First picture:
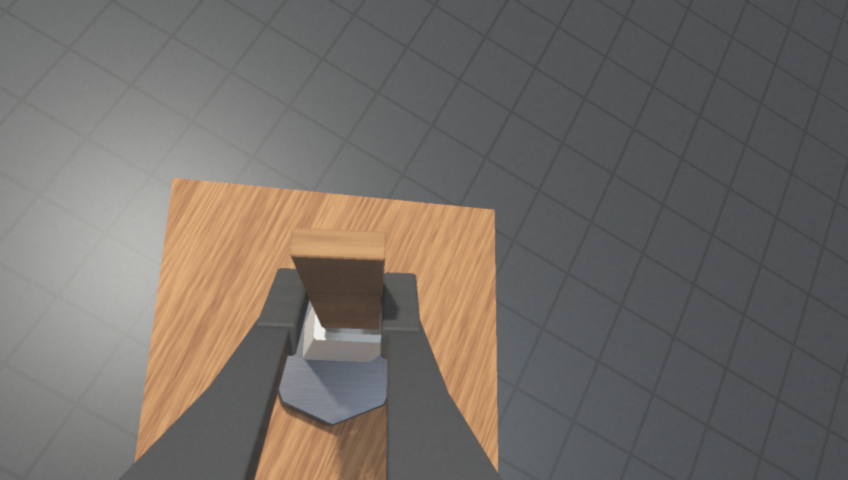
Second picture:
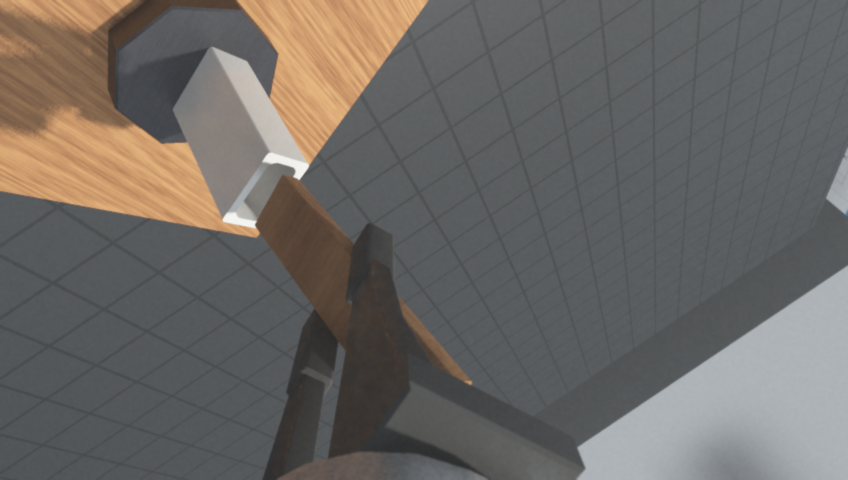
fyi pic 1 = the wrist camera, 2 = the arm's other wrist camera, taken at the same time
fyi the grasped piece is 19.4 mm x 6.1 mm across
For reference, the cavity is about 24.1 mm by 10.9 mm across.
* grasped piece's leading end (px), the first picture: (350, 319)
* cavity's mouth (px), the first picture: (357, 318)
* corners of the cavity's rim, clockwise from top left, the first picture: (323, 300), (392, 305), (391, 335), (321, 332)
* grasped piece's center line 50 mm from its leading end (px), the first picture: (345, 286)
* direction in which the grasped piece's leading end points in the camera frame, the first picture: [-0.08, 0.28, 0.96]
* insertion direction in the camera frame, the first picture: [-0.24, 0.27, 0.93]
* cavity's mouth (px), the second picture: (265, 192)
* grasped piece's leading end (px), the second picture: (275, 201)
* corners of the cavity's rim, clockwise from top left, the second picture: (271, 160), (299, 168), (260, 222), (232, 216)
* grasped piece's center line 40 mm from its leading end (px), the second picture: (338, 281)
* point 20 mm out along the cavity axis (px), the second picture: (288, 236)
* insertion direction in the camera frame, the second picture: [-0.47, -0.70, 0.53]
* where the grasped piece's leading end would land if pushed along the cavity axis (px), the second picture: (266, 183)
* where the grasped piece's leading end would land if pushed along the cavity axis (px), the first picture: (347, 323)
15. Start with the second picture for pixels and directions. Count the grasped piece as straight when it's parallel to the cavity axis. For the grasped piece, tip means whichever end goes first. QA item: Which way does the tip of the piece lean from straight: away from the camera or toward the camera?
The tip leans 5.8° away from the camera.
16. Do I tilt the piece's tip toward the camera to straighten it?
Yes.
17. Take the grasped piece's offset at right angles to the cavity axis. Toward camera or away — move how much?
3.9 mm away from the camera.
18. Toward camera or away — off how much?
3.9 mm toward the camera.
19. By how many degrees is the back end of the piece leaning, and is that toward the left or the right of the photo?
7.0°, toward the right.
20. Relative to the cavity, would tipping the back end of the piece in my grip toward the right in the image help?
No
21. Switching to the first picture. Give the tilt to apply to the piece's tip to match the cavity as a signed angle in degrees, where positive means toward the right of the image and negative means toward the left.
-9.1°
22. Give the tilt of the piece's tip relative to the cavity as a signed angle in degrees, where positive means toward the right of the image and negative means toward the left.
+9.1°
